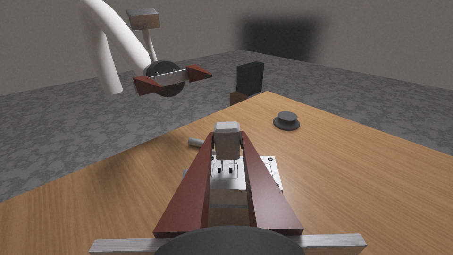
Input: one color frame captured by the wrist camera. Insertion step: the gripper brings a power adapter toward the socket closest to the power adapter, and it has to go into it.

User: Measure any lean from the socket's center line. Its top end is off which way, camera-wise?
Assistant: Away from the camera.
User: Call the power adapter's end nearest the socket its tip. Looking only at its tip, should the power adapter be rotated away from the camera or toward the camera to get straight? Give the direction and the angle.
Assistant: Away from the camera, 3°
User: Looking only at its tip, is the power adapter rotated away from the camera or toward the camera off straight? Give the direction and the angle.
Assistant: Toward the camera, 3°
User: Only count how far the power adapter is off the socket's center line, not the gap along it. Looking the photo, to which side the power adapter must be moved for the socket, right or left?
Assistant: Left
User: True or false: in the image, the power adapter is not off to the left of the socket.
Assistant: True
